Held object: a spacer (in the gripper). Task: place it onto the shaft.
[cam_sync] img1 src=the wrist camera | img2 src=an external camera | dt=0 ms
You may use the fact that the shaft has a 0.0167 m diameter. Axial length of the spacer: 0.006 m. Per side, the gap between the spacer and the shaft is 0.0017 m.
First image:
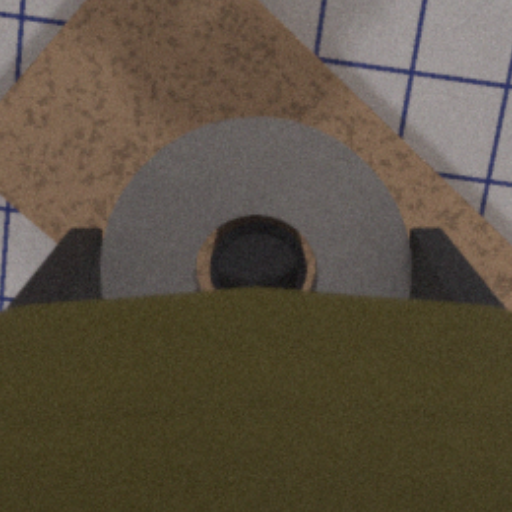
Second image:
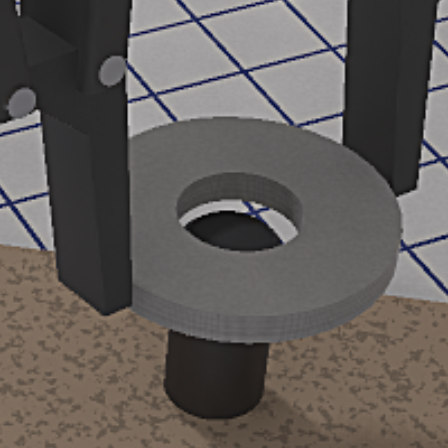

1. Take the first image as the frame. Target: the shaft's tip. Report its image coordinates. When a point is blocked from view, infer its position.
(258, 272)
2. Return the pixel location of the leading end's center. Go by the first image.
(255, 265)
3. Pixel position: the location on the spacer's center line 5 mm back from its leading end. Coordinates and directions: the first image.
(255, 274)
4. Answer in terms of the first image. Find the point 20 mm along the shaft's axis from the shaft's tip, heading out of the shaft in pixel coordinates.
(258, 311)
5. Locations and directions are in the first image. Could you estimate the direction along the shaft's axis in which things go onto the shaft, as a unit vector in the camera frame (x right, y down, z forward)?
[0.00, -0.21, 0.98]
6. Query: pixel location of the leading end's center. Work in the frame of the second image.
(237, 239)
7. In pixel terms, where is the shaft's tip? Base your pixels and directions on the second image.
(230, 237)
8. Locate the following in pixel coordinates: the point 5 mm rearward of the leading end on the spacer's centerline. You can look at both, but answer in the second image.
(239, 214)
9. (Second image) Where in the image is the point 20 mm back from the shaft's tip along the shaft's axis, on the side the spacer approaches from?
(241, 134)
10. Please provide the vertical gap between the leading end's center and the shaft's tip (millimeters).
0.1 mm
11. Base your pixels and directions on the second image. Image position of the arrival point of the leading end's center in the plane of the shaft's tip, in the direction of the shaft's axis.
(236, 240)
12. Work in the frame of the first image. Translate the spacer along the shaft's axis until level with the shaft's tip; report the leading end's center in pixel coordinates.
(255, 265)
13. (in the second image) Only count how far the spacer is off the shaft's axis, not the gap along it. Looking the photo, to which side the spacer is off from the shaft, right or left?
Right
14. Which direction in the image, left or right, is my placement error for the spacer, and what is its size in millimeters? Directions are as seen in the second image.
Right, 1.1 mm
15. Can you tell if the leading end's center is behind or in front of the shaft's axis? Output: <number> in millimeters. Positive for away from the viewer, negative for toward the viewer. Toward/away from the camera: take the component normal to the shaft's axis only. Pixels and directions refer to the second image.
-0.6
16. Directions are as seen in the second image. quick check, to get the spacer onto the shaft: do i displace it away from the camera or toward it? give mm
away from the camera, 0.6 mm
